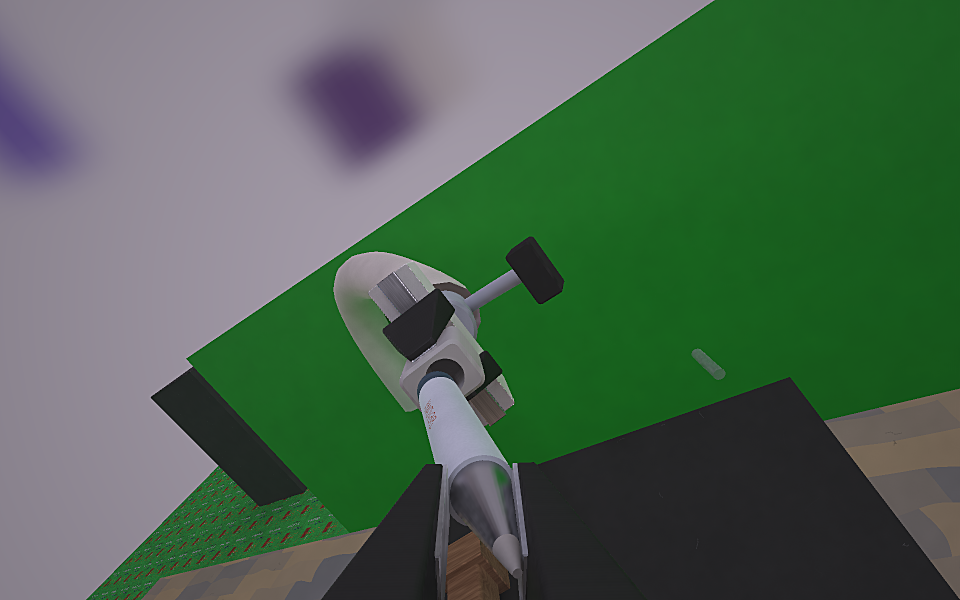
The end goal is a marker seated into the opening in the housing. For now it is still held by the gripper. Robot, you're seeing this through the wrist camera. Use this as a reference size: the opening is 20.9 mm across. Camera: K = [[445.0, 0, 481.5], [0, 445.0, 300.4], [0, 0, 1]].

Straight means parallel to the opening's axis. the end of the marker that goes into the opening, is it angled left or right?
left
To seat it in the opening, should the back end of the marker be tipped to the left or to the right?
left
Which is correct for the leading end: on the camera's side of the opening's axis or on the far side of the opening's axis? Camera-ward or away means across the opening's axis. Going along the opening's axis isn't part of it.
Camera's side
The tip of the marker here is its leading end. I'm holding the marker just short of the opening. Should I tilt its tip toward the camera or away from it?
Toward the camera.
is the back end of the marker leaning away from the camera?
no
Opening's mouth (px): (445, 377)
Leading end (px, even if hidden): (436, 390)
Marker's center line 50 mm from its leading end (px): (452, 424)
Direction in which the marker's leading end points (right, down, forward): [-0.21, -0.05, 0.98]
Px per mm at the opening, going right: 1.9
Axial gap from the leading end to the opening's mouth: 28.3 mm
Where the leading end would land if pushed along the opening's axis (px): (438, 373)
